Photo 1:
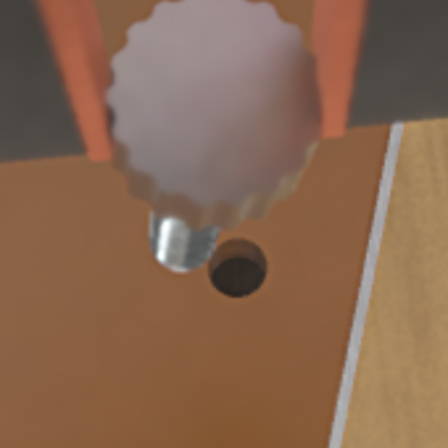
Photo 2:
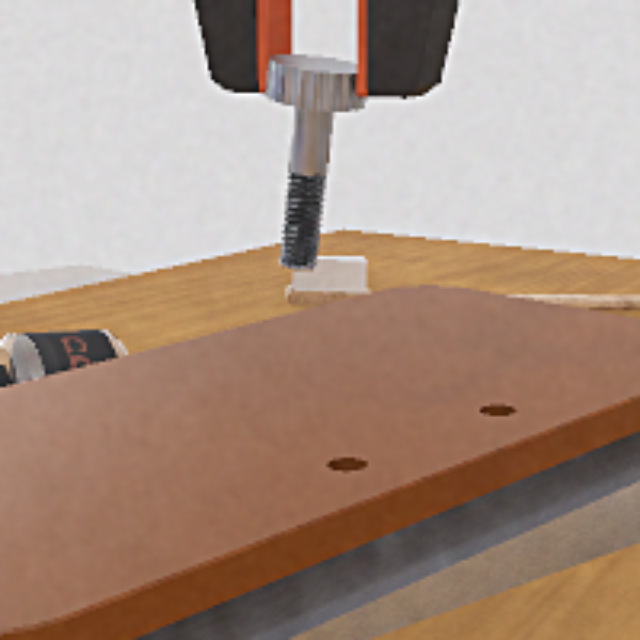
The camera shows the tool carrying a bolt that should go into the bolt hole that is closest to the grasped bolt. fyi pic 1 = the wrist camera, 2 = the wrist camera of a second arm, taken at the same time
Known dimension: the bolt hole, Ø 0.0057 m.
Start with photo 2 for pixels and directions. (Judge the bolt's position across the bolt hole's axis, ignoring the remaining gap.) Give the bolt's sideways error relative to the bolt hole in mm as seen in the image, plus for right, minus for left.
-6.3 mm
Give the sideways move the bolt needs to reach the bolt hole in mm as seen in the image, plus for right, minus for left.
+6.3 mm
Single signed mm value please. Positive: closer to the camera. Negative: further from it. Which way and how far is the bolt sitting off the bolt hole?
3.1
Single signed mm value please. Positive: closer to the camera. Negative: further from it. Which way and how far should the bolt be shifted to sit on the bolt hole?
-3.1
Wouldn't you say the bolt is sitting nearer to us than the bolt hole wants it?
Yes
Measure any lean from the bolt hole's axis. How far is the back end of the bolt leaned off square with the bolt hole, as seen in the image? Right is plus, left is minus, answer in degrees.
7°
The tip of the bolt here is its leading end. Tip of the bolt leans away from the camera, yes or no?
Yes
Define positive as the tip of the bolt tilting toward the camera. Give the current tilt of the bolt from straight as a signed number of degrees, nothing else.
-4
